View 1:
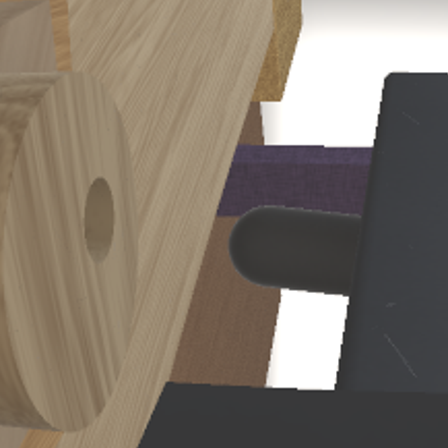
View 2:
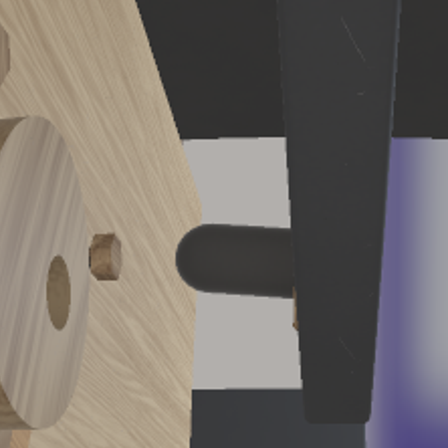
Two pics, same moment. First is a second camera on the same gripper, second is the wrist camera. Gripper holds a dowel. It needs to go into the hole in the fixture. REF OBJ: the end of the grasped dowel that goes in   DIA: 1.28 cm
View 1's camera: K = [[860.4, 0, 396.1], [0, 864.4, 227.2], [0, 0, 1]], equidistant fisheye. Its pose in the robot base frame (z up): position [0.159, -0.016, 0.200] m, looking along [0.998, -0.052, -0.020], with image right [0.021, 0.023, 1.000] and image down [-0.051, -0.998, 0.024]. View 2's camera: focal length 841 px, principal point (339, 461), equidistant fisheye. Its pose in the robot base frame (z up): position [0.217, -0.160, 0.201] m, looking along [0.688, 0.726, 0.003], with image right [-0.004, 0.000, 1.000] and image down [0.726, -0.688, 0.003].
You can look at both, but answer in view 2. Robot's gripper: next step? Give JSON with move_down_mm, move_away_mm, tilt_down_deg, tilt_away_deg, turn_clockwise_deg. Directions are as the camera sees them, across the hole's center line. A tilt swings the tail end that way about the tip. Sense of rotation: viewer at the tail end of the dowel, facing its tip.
{"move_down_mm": 6.2, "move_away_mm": 6.5, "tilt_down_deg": -5, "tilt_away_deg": 3, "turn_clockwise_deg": 0}
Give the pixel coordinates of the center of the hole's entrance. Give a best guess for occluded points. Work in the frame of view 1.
(99, 220)
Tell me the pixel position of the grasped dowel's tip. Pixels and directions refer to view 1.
(229, 241)
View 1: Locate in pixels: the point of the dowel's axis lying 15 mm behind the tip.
(323, 252)
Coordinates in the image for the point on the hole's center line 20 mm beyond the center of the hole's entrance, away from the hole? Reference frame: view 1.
(210, 222)
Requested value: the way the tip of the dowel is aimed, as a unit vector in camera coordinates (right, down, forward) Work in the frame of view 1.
[-0.99, -0.11, -0.02]
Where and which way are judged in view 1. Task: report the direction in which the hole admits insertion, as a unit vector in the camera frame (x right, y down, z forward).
[-1.00, -0.02, 0.02]
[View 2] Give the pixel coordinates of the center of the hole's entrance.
(59, 292)
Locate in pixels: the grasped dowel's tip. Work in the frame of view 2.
(176, 256)
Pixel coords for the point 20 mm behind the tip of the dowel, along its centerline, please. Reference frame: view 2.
(284, 263)
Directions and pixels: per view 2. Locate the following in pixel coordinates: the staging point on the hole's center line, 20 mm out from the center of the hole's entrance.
(156, 289)
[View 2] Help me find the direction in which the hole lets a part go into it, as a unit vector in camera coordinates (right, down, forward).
[-1.00, 0.00, 0.00]
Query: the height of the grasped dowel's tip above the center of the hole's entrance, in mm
25.3 mm
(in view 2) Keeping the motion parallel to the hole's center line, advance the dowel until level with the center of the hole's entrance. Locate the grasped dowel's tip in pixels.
(47, 261)
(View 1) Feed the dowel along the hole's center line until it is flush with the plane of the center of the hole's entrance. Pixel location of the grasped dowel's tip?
(81, 237)
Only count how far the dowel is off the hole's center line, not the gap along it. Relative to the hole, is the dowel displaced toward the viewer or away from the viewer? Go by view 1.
Toward the viewer
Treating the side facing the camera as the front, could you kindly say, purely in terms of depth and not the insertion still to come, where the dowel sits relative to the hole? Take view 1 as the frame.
In front of it
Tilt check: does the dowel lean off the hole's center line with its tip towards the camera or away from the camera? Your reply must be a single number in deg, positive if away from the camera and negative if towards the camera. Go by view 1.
-3
